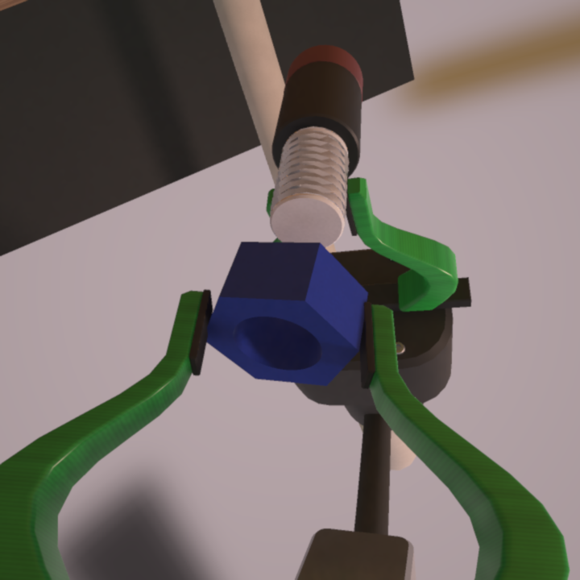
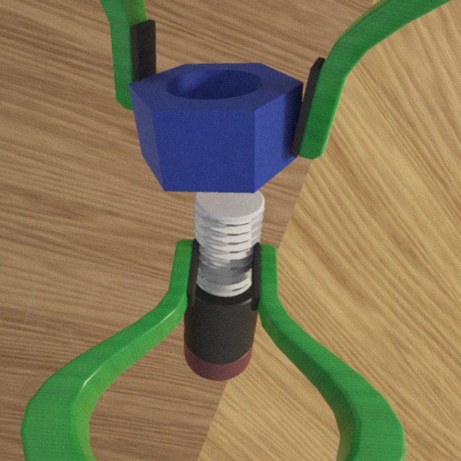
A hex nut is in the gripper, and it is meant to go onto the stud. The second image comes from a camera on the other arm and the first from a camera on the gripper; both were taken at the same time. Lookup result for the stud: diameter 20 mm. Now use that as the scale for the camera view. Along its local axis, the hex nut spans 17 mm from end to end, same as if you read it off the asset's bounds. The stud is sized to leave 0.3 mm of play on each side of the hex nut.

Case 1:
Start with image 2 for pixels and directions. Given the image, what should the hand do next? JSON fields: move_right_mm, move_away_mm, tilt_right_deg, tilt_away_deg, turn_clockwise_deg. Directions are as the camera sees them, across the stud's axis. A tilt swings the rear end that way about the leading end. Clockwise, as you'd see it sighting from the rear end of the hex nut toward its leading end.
{"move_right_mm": 3.6, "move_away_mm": 6.3, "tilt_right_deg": 6, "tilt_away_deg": -2, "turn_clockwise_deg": 0}
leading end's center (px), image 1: (293, 288)
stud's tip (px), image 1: (306, 225)
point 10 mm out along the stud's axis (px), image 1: (302, 253)
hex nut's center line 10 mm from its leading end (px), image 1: (284, 320)
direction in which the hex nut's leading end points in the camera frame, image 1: [0.22, -0.75, 0.63]
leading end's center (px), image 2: (218, 157)
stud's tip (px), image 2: (230, 197)
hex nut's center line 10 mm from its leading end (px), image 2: (215, 115)
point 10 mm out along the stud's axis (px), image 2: (232, 165)
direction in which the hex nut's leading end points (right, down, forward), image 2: [0.04, 0.80, 0.60]
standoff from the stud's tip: 1.55 cm
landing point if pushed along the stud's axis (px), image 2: (215, 209)
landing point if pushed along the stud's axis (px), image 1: (299, 244)
